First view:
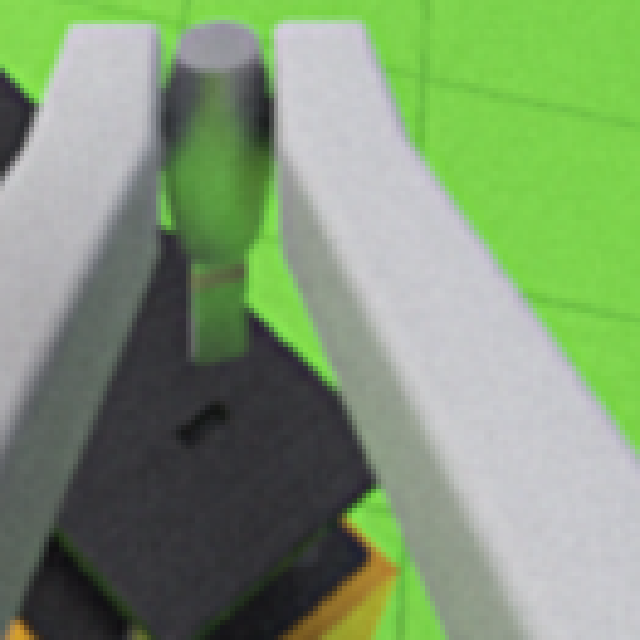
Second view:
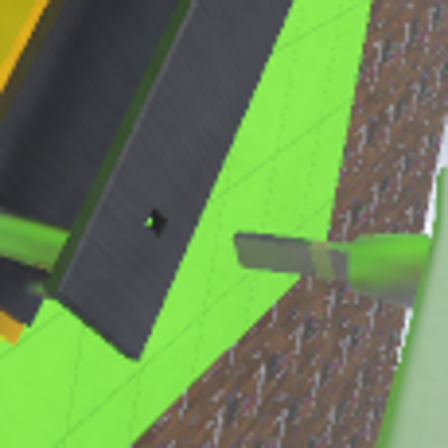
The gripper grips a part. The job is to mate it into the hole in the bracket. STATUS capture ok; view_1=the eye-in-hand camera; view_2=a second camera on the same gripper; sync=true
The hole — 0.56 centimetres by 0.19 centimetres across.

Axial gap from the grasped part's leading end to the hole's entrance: 11.0 mm
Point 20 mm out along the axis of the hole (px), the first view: (245, 278)
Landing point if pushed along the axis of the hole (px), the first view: (197, 434)
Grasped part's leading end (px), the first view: (219, 355)
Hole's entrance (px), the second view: (157, 223)
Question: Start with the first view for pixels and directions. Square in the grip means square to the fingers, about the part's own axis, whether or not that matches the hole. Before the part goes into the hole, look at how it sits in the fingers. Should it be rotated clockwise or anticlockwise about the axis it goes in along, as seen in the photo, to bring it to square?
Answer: It should be rotated clockwise.
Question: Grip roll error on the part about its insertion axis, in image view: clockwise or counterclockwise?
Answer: counterclockwise
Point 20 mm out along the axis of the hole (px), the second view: (310, 270)
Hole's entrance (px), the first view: (204, 424)
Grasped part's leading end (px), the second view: (237, 248)
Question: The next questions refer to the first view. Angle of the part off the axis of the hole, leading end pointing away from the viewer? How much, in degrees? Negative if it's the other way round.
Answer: 3
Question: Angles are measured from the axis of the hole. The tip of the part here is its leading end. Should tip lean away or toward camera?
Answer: toward
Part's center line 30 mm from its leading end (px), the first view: (217, 114)
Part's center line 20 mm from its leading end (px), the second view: (396, 269)
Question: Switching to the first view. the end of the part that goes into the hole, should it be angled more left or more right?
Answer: left
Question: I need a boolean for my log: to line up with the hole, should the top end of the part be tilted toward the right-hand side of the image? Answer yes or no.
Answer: yes
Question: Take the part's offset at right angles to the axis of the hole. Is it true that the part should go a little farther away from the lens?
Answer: Yes
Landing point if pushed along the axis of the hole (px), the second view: (153, 223)
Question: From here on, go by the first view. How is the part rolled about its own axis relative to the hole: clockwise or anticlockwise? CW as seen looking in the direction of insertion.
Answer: Clockwise
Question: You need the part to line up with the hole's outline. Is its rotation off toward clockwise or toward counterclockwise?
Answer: It's off toward clockwise.
